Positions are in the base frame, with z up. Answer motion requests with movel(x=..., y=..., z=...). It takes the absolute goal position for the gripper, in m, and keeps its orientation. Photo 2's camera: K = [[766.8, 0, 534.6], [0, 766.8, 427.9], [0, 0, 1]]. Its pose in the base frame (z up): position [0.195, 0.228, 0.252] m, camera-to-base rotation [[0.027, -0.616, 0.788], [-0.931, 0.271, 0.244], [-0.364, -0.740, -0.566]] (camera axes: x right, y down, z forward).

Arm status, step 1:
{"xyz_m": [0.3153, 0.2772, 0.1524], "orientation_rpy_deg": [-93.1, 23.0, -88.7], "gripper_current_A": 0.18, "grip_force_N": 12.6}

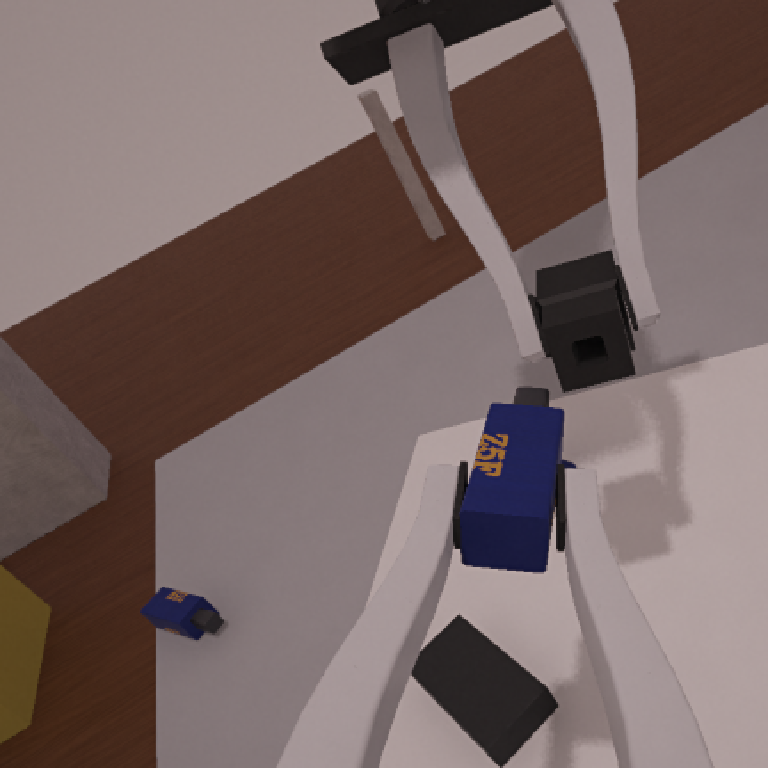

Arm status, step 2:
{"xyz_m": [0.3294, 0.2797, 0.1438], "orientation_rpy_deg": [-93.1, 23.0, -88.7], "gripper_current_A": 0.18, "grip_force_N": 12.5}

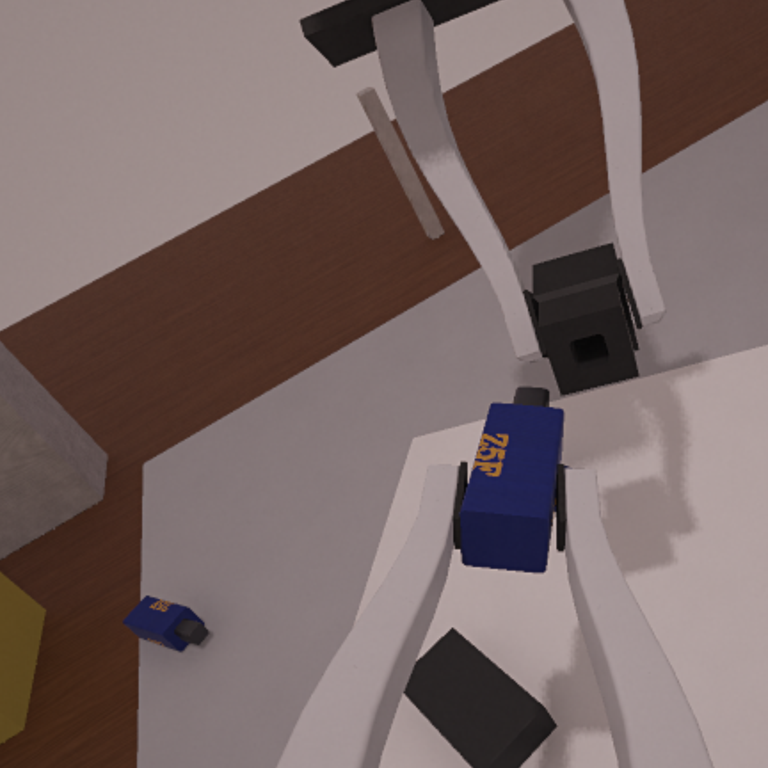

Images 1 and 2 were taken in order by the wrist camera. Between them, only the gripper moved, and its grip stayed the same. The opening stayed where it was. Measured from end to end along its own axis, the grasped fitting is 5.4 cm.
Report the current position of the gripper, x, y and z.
[0.3294, 0.2797, 0.1438]
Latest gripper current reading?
0.18 A
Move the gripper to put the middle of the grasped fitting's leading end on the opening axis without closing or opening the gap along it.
movel(x=0.3303, y=0.2617, z=0.1469)
